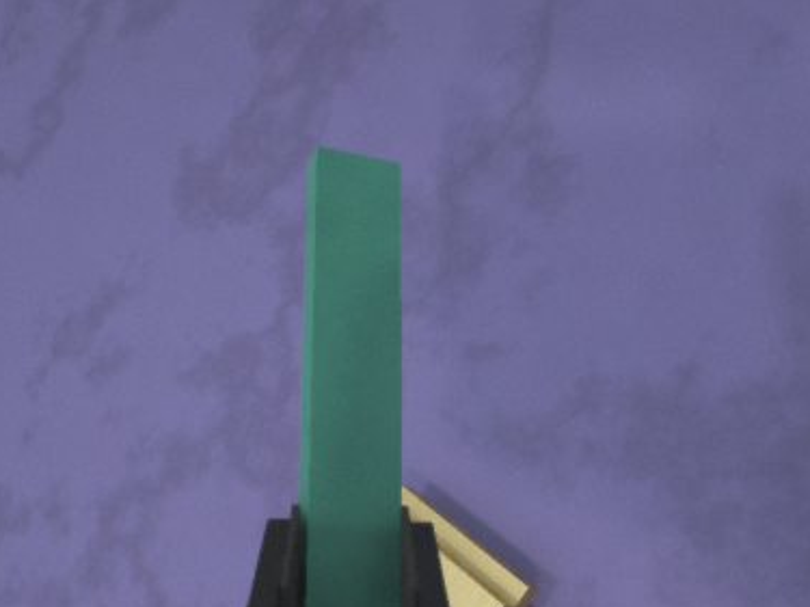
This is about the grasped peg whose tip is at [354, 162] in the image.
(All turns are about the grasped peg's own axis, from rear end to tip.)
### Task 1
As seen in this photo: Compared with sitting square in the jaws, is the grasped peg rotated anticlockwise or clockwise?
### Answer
clockwise

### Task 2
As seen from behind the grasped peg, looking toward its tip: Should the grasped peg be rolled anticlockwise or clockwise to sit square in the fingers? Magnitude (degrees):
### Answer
anticlockwise, 20°

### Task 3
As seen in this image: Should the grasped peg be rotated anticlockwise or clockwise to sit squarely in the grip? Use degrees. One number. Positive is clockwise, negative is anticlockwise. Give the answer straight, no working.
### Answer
-20
